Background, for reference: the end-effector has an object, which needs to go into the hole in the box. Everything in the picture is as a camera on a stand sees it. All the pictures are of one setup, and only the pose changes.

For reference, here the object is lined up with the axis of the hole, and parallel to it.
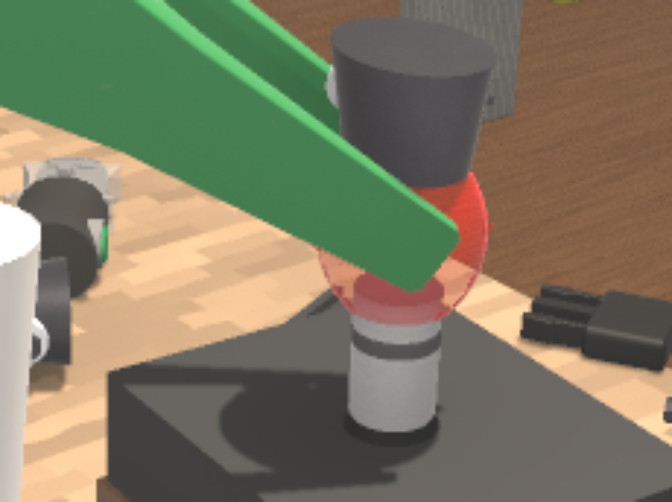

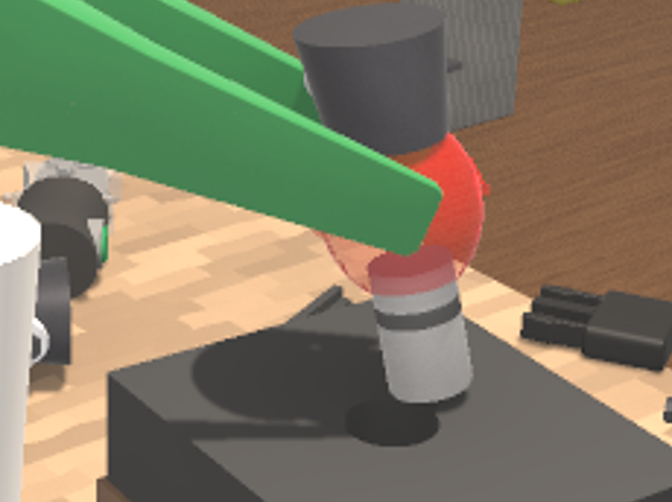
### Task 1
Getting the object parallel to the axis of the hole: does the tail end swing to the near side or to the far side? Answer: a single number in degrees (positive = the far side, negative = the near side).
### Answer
-4

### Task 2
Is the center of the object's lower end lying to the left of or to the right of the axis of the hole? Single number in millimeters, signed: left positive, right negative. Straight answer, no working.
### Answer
-7.6

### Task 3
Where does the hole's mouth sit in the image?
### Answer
(391, 422)

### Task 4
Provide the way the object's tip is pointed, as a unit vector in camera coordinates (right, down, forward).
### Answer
[0.14, 0.93, 0.34]

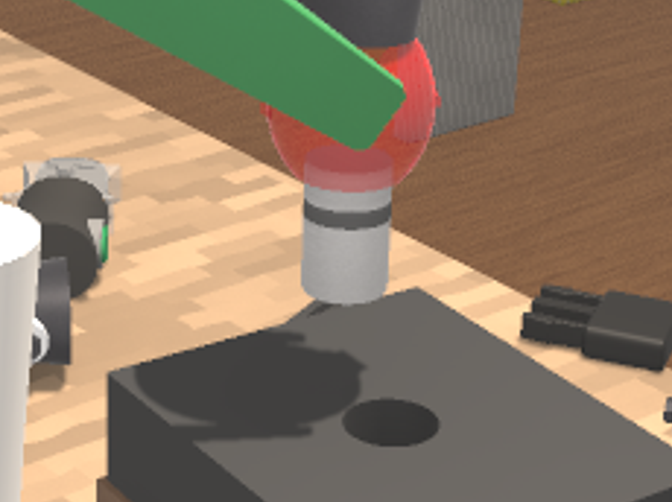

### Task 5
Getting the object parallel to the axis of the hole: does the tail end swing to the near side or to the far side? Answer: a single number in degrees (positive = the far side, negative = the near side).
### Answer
-3

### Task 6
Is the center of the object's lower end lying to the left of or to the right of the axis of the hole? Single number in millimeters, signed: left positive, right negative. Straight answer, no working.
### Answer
+10.7

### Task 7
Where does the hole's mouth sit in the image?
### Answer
(391, 422)

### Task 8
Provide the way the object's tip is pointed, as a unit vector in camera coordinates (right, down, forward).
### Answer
[-0.06, 0.93, 0.36]

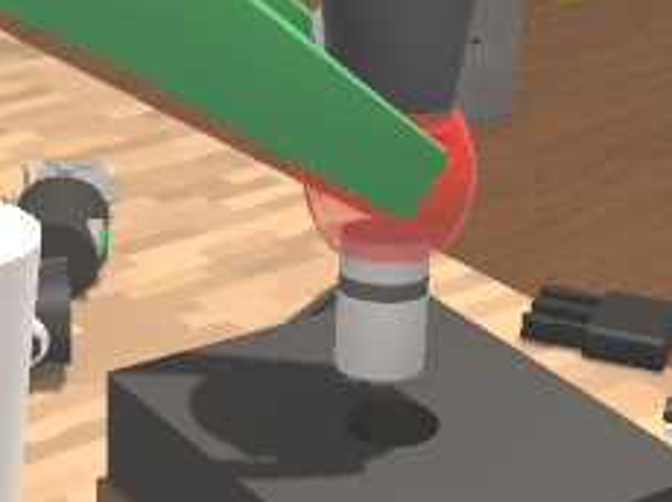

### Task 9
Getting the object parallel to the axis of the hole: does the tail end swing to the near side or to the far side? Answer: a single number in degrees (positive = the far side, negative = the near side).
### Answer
-8

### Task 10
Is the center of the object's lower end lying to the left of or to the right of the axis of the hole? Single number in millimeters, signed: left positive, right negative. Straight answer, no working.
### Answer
+3.0

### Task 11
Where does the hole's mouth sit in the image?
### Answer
(391, 422)

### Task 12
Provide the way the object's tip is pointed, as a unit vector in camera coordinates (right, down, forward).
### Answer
[-0.07, 0.96, 0.28]

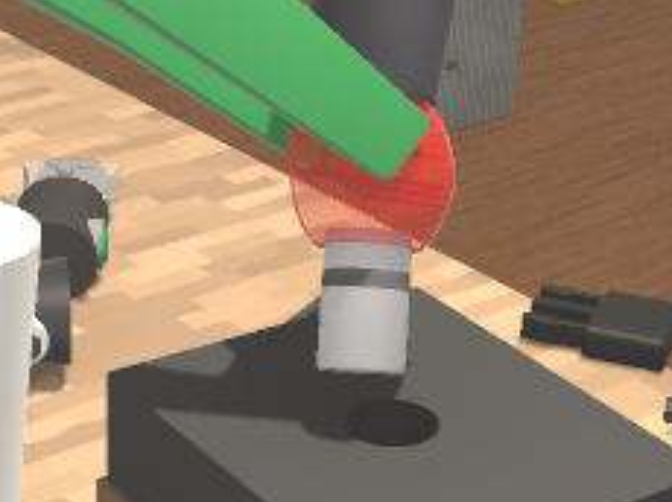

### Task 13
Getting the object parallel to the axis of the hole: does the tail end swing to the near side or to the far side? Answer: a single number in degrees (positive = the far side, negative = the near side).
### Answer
-31

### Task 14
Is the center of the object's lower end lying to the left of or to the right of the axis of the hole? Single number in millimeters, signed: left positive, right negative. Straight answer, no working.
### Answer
+6.5

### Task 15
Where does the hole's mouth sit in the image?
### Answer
(391, 422)

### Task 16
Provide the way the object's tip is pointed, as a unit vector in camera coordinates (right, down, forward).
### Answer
[-0.05, 0.99, -0.12]

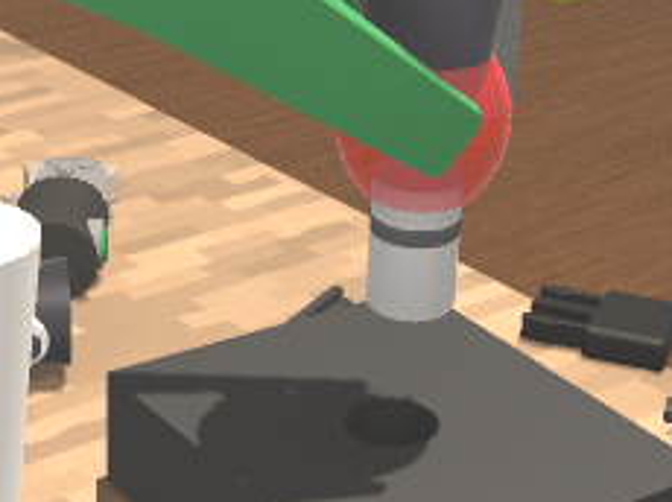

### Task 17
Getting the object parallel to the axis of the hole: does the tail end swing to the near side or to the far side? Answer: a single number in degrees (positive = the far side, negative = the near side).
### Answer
+2

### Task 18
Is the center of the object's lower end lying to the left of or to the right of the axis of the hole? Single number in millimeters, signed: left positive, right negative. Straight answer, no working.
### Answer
-2.3

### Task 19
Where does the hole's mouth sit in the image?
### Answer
(391, 422)

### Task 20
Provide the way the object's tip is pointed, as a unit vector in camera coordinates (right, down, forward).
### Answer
[-0.08, 0.89, 0.44]
